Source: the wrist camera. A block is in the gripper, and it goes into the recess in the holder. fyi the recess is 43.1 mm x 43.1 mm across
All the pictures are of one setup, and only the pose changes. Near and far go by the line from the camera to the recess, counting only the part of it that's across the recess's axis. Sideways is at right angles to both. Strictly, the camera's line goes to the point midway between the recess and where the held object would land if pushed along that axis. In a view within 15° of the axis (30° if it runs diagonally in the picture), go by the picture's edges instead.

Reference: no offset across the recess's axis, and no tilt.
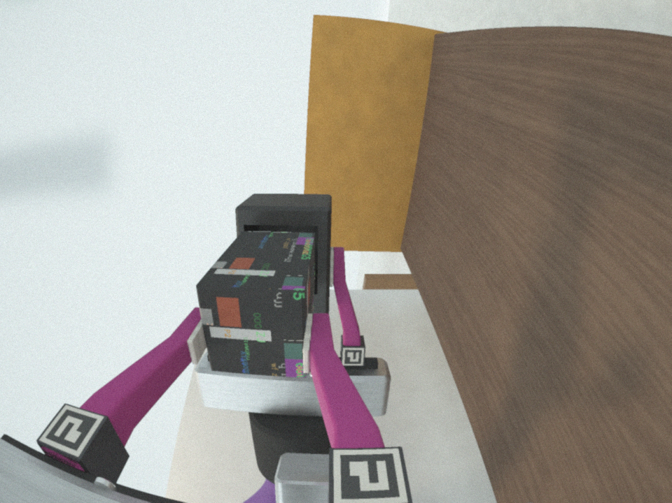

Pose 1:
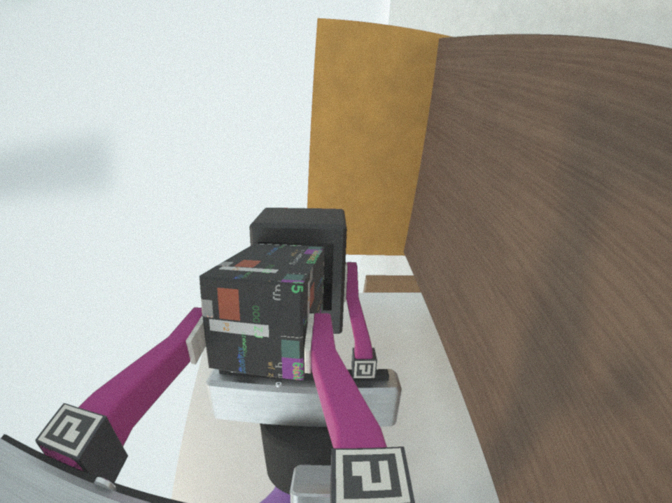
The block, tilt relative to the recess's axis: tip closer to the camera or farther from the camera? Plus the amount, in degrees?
Farther, 7°
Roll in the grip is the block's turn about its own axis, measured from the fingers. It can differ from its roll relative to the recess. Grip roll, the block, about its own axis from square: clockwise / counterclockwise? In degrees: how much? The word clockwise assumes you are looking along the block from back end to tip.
0°
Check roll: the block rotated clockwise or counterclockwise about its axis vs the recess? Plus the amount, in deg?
0°

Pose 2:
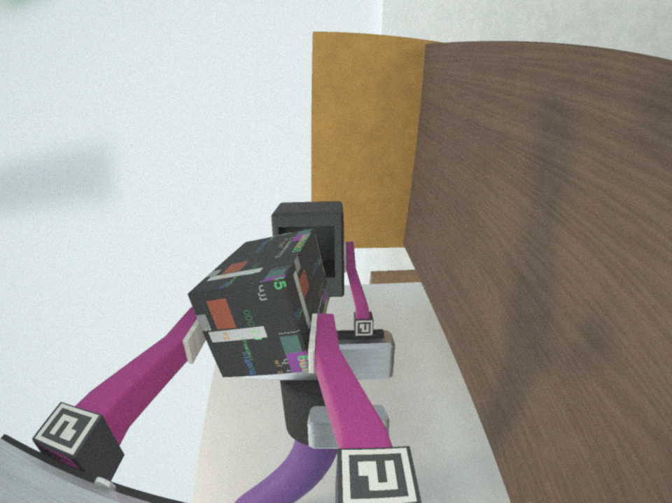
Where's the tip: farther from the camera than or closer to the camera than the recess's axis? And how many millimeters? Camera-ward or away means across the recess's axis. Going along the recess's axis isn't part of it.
Closer, 14.8 mm
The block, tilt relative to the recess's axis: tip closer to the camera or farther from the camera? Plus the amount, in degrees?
0°
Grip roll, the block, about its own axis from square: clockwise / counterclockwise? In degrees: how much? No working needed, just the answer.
Counterclockwise, 14°
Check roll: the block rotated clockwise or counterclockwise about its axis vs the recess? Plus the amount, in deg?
Counterclockwise, 11°

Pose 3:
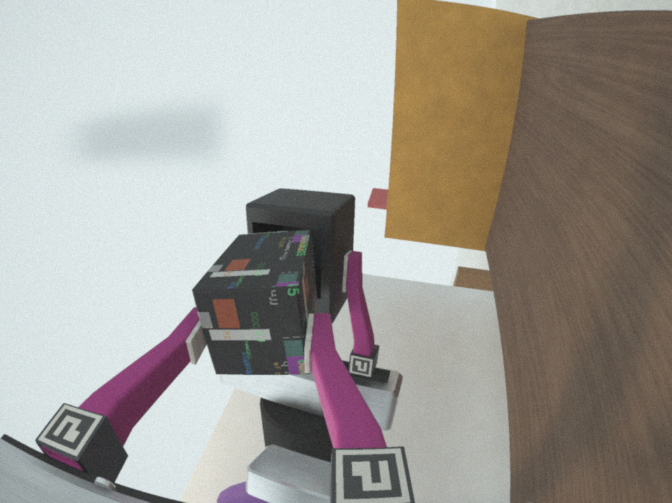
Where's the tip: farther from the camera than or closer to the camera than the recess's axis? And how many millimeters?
Farther, 1.0 mm
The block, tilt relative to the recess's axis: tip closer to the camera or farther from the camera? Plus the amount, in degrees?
Farther, 16°
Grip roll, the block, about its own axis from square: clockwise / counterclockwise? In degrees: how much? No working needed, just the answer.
Counterclockwise, 5°
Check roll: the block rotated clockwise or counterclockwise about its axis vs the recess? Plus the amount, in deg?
Counterclockwise, 5°

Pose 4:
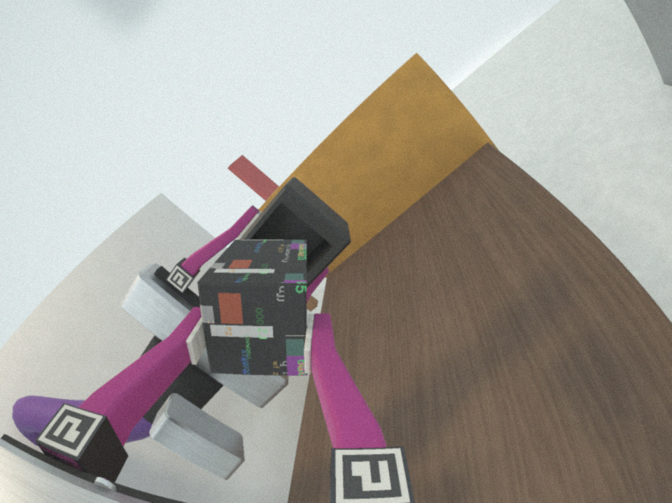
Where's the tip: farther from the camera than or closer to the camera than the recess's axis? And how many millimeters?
Farther, 6.8 mm
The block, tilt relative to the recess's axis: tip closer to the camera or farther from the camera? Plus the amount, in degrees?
Farther, 6°
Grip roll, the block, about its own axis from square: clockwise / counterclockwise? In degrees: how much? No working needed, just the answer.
0°

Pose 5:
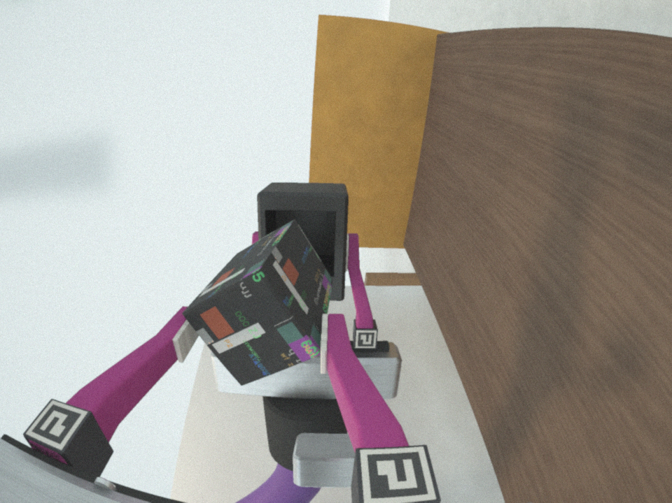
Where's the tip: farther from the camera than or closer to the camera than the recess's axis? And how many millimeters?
Farther, 7.7 mm
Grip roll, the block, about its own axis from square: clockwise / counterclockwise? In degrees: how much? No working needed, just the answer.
Counterclockwise, 32°
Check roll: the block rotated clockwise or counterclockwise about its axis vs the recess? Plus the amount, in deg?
Counterclockwise, 32°

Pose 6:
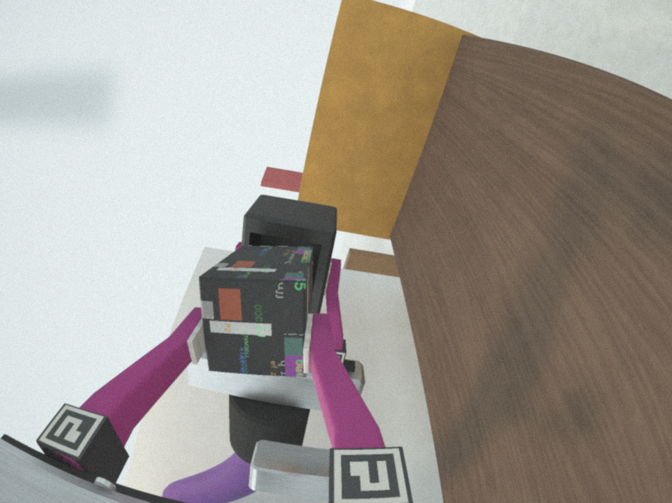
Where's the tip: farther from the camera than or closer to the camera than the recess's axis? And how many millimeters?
Closer, 0.9 mm
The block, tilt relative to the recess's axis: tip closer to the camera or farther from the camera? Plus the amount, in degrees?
Farther, 15°
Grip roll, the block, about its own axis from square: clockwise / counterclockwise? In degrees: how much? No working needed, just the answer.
0°
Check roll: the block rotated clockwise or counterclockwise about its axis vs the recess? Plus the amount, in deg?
Counterclockwise, 9°

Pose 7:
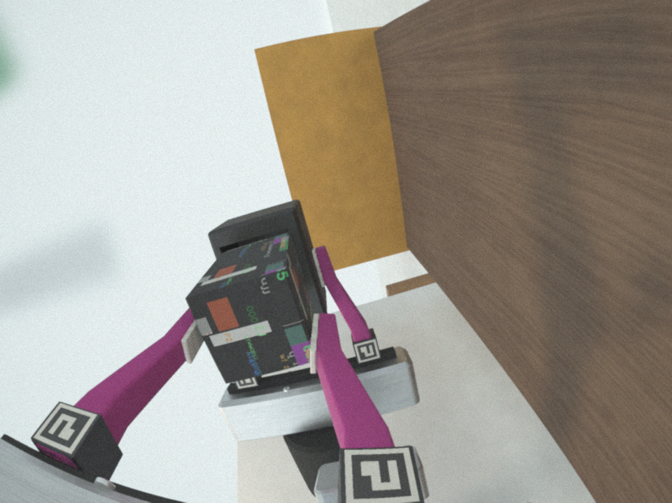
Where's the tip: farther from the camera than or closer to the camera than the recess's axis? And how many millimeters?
Closer, 1.3 mm
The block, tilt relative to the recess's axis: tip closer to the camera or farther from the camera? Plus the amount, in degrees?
Farther, 3°
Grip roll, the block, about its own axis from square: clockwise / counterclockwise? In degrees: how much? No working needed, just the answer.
Counterclockwise, 17°
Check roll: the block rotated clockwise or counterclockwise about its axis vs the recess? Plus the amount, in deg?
Counterclockwise, 1°
